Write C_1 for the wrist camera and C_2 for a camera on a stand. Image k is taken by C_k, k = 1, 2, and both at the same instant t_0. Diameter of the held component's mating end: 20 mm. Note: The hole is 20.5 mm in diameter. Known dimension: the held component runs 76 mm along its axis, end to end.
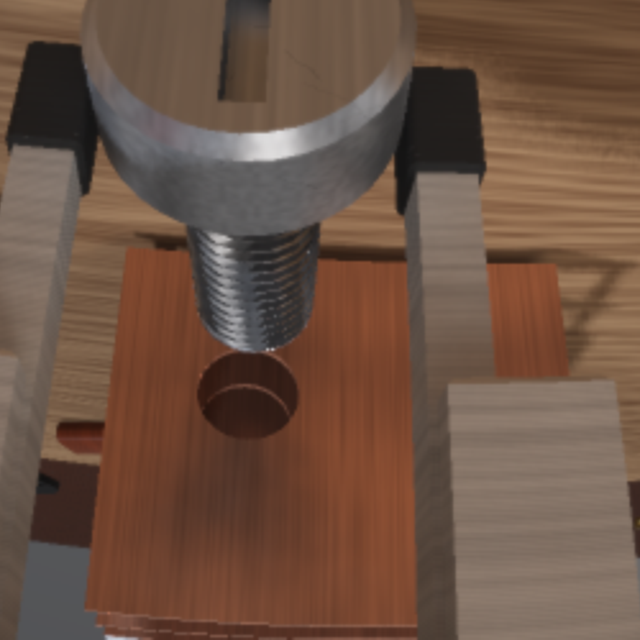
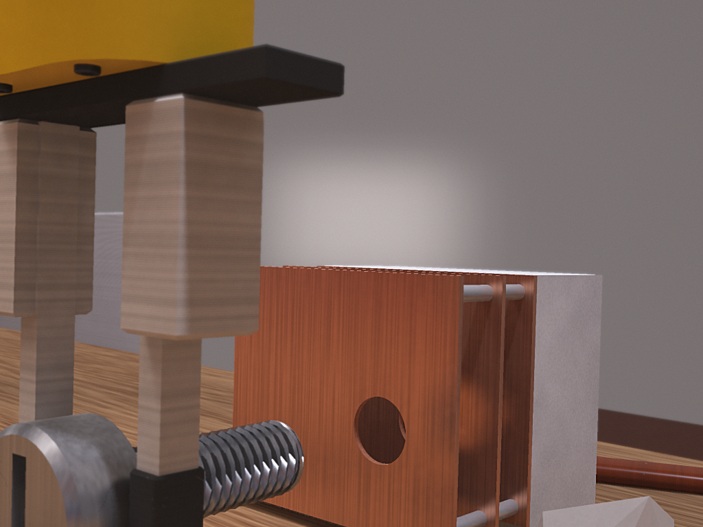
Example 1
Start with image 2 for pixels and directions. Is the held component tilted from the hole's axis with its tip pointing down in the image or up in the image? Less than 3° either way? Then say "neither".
neither
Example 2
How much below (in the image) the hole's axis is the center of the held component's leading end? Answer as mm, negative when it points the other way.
+1
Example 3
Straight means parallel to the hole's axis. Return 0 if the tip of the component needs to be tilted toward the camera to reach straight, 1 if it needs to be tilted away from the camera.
0
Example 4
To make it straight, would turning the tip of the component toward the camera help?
Yes
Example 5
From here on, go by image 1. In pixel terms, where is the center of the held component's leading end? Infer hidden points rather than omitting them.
(255, 302)
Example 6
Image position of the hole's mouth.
(248, 392)
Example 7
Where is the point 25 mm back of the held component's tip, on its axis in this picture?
(253, 231)
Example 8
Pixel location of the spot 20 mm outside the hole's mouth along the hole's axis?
(251, 356)
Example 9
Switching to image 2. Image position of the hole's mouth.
(379, 430)
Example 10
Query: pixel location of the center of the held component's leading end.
(278, 456)
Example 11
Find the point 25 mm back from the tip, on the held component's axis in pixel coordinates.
(208, 473)
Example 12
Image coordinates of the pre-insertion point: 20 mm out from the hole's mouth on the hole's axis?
(334, 439)
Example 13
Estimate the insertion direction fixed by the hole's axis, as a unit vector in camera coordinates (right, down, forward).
[0.66, 0.01, 0.75]
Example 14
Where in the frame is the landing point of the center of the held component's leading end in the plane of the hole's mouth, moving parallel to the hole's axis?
(379, 434)
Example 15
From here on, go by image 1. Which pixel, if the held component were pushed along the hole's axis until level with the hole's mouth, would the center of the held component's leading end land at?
(247, 387)
